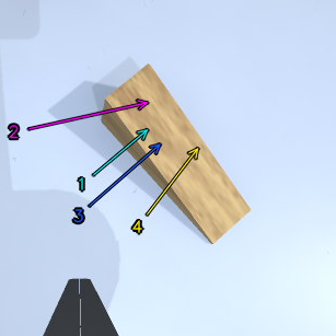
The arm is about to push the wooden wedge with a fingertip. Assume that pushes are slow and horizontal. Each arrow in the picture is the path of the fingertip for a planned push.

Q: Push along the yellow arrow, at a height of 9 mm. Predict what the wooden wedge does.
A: It slides, and turns counterclockwise by about 40° (seen from above).
